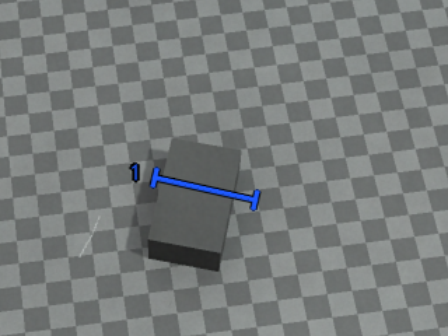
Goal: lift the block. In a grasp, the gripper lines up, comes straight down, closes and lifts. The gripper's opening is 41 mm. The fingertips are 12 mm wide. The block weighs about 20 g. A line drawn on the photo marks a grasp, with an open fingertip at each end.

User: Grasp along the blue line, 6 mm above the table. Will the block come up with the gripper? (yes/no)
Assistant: yes
